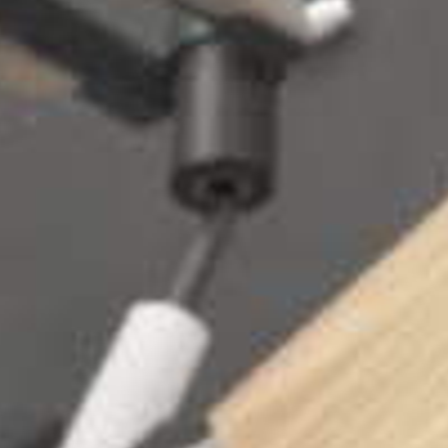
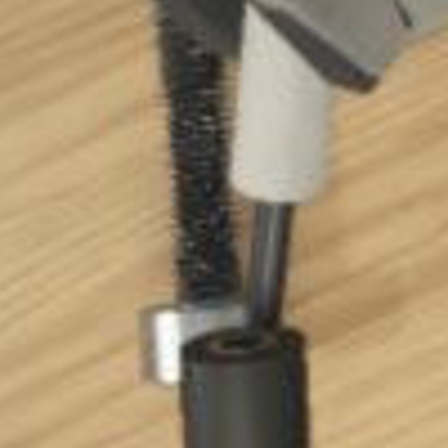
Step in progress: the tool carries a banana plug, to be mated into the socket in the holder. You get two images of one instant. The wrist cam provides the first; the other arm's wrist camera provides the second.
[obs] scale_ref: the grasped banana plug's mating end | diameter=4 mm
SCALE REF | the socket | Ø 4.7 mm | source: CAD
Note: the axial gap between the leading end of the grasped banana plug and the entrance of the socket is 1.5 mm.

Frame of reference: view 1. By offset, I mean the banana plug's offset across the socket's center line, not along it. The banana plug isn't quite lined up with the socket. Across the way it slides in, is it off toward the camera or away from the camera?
away
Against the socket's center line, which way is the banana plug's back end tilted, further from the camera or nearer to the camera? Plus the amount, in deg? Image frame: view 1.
Nearer, 2.8 degrees
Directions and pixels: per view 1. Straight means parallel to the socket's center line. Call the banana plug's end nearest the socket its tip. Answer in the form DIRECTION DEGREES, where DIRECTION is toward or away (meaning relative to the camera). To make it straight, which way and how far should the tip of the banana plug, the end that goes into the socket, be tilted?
toward 2.8
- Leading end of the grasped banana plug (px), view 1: (226, 210)
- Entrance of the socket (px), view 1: (222, 187)
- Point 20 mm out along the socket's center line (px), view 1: (216, 330)
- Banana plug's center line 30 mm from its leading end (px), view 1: (125, 418)
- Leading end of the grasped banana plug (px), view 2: (262, 322)
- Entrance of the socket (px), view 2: (242, 343)
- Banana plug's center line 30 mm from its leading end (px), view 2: (289, 75)
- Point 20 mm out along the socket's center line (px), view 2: (232, 162)
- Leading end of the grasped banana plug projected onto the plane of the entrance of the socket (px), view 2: (263, 335)
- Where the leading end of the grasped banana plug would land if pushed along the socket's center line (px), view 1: (226, 200)
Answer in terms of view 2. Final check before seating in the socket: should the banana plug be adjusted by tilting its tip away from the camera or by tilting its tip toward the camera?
It should be adjusted by tilting its tip 18.1° toward the camera.
